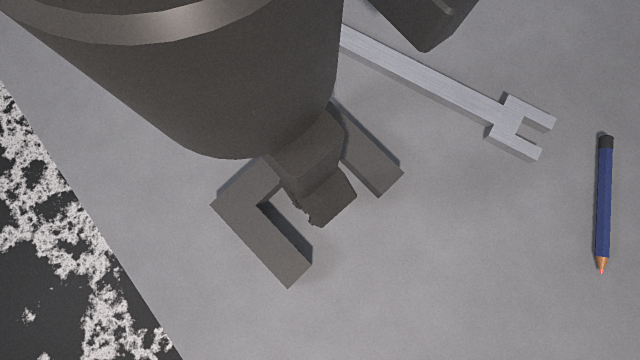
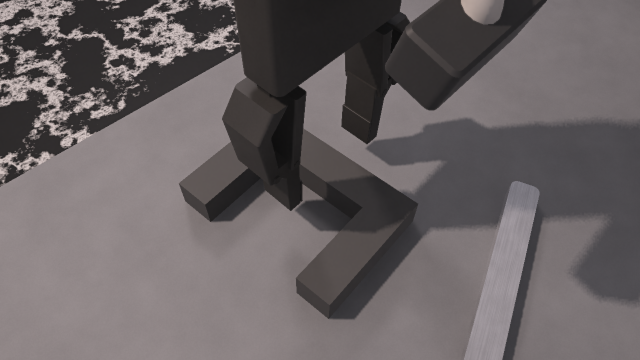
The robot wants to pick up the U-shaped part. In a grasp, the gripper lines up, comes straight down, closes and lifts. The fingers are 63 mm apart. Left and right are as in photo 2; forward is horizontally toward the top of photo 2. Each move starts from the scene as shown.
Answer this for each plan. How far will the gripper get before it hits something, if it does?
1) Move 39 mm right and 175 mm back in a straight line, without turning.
All the way
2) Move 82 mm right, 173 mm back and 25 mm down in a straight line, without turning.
About 40 mm
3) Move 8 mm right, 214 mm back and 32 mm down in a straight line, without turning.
About 36 mm
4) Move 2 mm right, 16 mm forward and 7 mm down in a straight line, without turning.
All the way
